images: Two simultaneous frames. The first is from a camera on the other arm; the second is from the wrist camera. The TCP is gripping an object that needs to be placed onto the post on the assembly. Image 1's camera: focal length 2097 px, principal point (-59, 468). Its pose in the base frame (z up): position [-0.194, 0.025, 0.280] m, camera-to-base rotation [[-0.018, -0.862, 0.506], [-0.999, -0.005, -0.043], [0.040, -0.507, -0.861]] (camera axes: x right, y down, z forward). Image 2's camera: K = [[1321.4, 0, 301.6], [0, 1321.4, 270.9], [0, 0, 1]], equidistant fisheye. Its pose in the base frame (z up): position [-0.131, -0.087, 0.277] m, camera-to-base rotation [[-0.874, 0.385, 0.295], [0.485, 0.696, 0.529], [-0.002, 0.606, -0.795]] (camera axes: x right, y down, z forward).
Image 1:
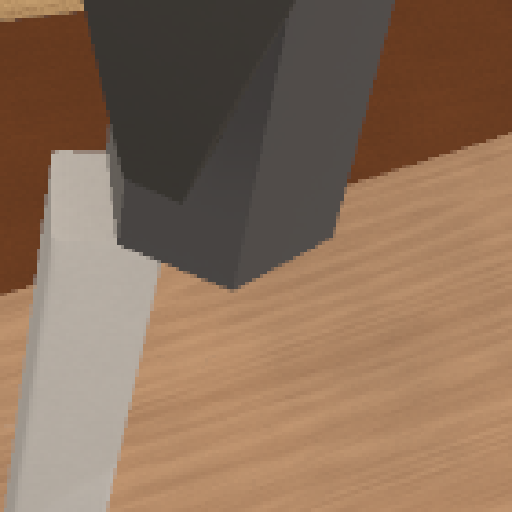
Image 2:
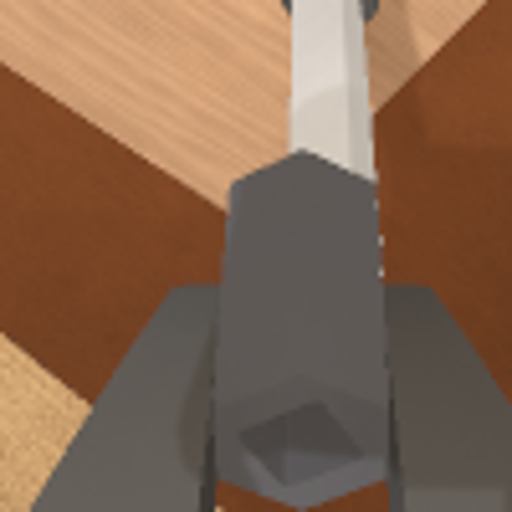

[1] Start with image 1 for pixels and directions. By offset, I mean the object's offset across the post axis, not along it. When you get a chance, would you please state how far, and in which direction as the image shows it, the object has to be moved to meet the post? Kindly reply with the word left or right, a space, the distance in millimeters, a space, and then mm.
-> left 9 mm
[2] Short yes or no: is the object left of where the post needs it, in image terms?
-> No
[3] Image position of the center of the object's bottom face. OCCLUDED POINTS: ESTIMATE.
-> (217, 194)
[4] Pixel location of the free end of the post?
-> (108, 197)
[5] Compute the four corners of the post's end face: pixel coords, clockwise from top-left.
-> (51, 149), (163, 155), (166, 245), (51, 240)
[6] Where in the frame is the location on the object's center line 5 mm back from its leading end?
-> (224, 155)
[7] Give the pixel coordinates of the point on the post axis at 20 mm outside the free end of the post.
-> (137, 32)
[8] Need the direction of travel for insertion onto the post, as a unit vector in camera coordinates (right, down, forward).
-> [-0.04, 0.51, 0.86]
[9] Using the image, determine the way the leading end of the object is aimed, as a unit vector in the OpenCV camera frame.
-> [0.00, 0.53, 0.85]
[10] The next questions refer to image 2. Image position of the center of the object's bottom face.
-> (303, 215)
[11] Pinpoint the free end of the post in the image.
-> (335, 263)
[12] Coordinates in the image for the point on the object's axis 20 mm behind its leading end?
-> (302, 323)
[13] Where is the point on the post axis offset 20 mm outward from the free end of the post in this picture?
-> (339, 366)
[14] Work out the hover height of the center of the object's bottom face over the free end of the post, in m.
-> 0.001
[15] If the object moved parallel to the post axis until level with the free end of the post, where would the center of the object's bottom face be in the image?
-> (303, 211)
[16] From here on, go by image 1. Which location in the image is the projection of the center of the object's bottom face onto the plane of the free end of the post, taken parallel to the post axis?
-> (216, 200)
